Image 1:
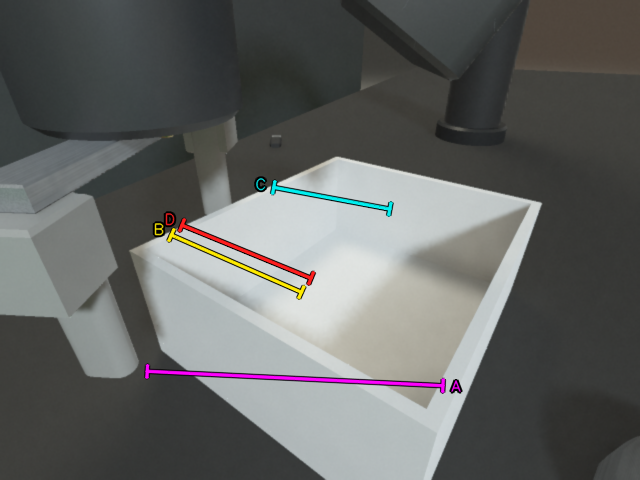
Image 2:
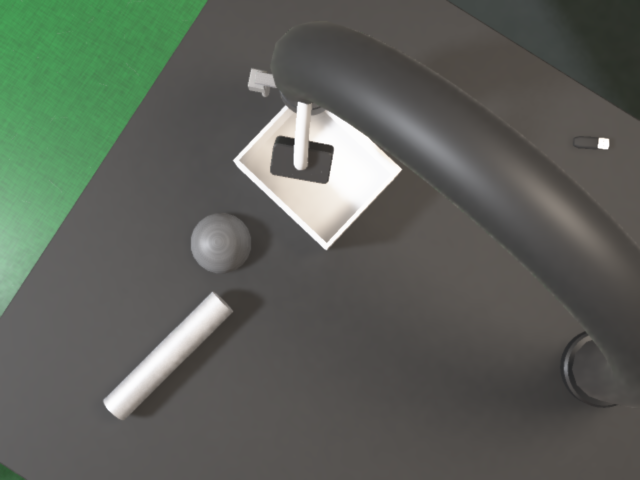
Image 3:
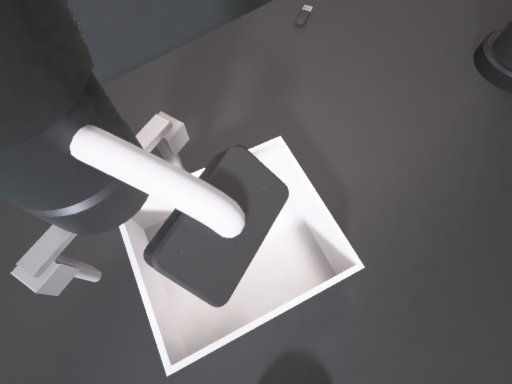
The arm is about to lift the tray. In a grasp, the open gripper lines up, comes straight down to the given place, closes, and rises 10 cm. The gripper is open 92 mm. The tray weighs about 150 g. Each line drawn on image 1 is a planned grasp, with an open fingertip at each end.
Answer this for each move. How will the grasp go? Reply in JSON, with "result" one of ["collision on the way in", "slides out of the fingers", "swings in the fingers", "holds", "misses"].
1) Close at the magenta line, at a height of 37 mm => {"result": "collision on the way in"}
